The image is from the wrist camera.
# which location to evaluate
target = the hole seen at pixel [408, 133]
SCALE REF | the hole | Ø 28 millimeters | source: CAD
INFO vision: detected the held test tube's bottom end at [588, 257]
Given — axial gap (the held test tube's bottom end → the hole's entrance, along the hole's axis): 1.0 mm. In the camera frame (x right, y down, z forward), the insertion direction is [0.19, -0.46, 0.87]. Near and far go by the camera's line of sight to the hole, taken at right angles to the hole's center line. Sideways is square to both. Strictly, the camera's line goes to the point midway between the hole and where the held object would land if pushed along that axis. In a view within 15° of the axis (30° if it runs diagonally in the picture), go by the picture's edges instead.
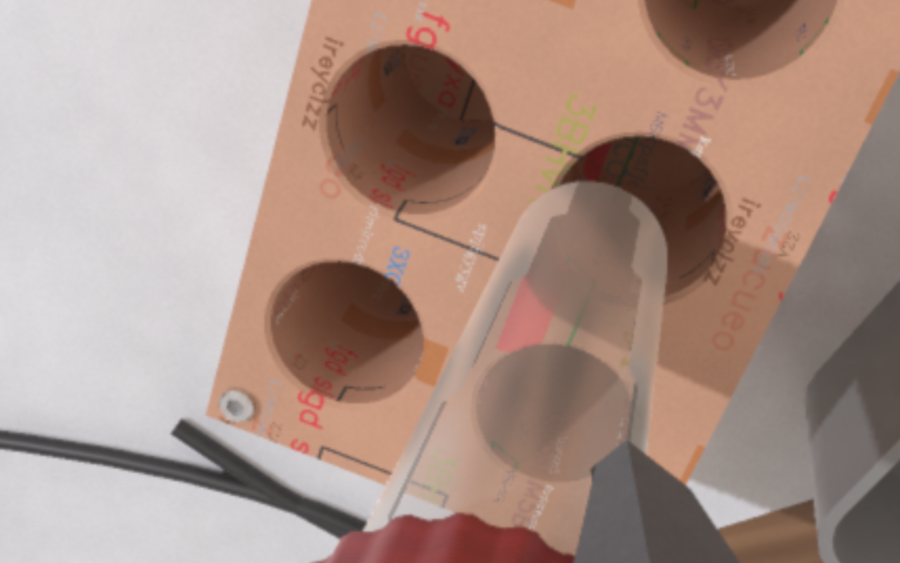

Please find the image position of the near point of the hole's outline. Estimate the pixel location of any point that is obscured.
[442, 55]
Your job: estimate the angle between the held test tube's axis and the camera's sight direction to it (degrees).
19 degrees
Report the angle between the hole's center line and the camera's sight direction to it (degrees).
22 degrees
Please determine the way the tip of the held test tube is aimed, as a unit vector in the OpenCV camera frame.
[0.18, -0.40, 0.90]
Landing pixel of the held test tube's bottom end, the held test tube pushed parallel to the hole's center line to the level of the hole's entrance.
[588, 254]
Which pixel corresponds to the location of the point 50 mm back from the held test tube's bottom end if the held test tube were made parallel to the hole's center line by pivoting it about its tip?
[547, 405]
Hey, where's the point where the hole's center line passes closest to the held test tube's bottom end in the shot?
[407, 135]
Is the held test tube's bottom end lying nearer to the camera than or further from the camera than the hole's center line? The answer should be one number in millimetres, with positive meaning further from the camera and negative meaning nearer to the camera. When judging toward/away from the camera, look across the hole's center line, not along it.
4.6
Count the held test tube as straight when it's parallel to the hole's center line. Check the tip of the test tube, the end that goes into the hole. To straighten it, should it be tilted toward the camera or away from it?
Toward the camera
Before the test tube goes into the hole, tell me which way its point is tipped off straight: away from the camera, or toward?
Away
